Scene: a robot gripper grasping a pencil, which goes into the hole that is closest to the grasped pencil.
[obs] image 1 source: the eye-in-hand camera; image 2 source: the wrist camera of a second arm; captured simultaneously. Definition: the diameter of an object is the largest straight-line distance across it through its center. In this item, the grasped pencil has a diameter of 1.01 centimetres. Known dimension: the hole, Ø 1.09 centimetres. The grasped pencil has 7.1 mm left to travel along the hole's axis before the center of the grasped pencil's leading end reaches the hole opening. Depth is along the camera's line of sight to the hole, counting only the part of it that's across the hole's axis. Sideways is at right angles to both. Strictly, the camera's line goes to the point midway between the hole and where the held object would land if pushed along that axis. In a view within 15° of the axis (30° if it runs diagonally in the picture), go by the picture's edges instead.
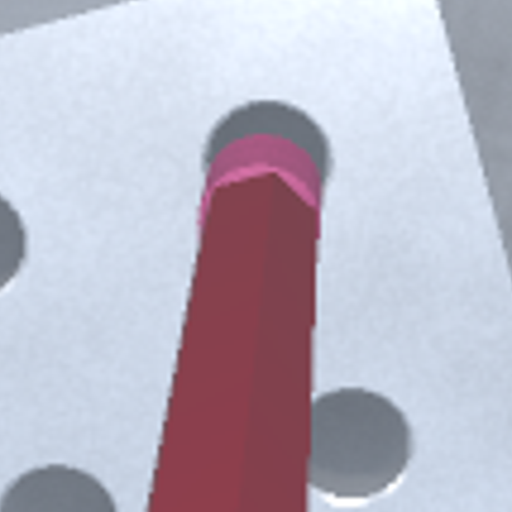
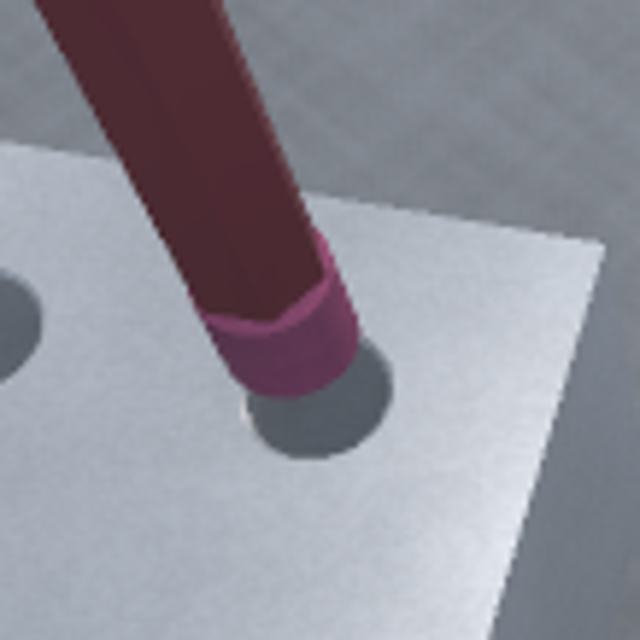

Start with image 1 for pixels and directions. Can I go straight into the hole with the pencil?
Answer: Yes. It's lined up and straight, so guide it straight in.
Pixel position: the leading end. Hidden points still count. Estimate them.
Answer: (263, 187)
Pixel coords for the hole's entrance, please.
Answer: (267, 163)
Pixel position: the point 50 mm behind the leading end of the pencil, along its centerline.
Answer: (235, 426)
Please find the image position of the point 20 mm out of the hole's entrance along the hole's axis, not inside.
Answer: (259, 236)
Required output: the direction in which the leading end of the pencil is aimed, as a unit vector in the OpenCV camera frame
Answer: [-0.02, -0.24, 0.97]
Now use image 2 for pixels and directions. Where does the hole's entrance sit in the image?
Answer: (316, 392)
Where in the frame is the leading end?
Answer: (294, 345)
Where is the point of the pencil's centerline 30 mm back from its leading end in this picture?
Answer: (176, 95)
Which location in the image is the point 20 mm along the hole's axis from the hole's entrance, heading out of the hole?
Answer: (250, 250)
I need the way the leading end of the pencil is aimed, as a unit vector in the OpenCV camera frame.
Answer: [0.01, 0.44, 0.90]
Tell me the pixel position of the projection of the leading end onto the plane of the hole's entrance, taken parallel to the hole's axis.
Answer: (315, 391)
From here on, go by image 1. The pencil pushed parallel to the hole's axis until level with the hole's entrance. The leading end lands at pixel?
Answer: (266, 163)
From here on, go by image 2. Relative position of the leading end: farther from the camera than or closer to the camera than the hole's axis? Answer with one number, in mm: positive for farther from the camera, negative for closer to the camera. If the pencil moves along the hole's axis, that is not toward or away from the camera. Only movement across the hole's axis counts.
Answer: 0.1
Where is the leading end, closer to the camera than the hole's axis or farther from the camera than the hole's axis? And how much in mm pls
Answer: Farther, 0.1 mm
